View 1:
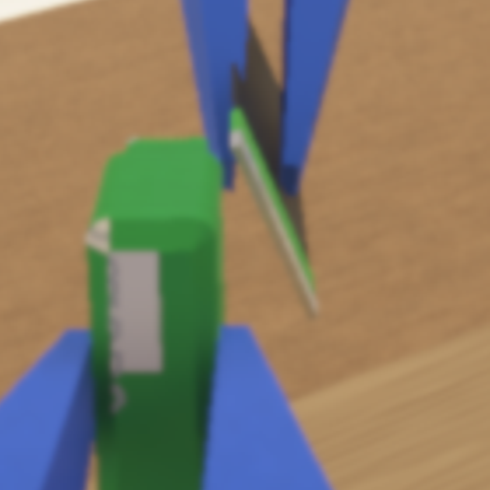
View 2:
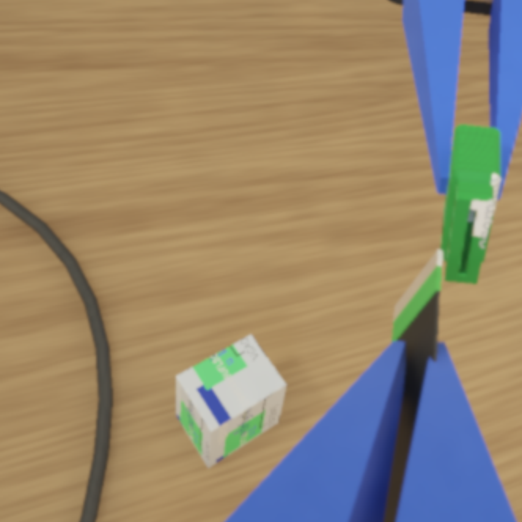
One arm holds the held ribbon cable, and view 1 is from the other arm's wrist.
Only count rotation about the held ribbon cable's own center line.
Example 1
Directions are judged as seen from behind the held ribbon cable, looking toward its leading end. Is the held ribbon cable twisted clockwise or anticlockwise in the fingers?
clockwise
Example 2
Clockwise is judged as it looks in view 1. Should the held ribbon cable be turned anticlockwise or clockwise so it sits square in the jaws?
clockwise
